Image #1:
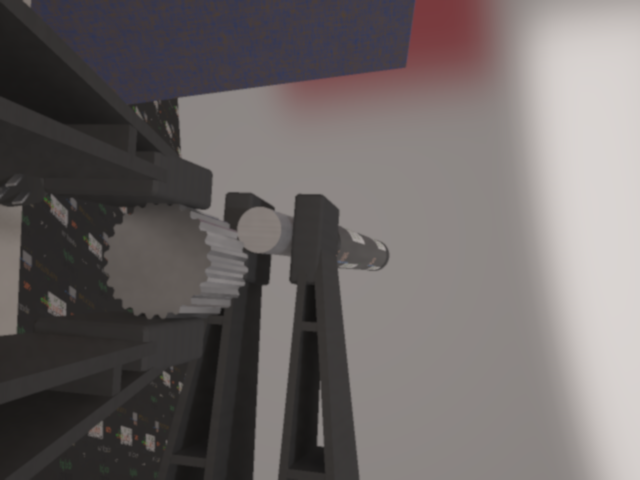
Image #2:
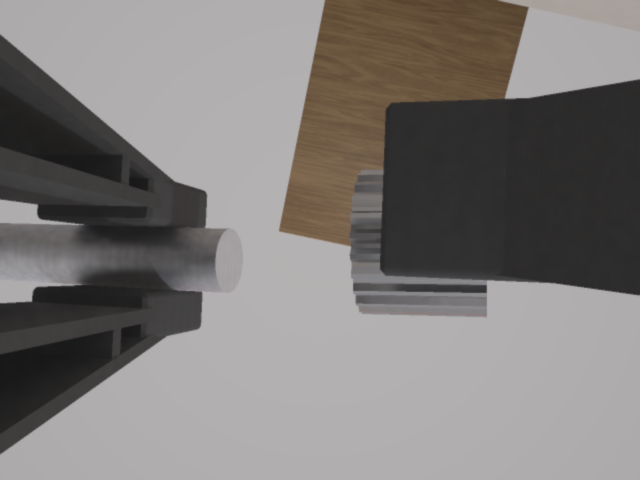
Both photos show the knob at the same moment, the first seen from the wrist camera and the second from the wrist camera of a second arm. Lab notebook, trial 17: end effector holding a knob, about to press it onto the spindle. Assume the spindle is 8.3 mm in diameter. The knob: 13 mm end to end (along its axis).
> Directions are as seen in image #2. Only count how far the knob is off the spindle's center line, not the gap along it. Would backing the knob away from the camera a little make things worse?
No
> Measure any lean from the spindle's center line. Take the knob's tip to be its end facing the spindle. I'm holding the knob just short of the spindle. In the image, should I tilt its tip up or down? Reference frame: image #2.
Up
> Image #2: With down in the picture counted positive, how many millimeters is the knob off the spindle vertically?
-2.8 mm
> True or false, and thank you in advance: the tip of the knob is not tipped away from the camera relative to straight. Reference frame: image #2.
True
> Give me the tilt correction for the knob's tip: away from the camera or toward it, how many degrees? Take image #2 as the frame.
Away from the camera, 3°
